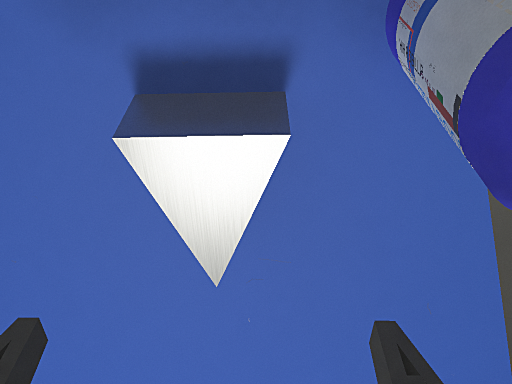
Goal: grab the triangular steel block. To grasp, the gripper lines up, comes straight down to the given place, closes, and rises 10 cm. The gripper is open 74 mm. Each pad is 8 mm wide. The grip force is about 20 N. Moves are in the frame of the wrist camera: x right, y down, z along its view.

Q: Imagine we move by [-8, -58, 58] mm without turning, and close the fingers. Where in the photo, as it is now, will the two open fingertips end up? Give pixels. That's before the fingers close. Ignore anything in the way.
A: [97, 116] and [306, 118]

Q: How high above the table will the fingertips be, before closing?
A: 13 mm

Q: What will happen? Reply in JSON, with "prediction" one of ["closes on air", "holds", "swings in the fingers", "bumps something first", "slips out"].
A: {"prediction": "holds"}

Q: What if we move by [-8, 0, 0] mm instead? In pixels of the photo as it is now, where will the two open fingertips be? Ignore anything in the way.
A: [10, 329] and [338, 331]
